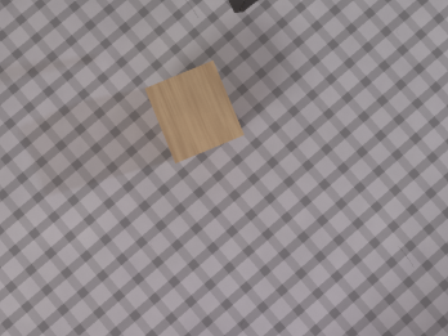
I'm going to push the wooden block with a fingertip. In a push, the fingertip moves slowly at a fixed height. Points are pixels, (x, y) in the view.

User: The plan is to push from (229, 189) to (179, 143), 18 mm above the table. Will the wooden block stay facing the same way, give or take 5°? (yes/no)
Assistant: no
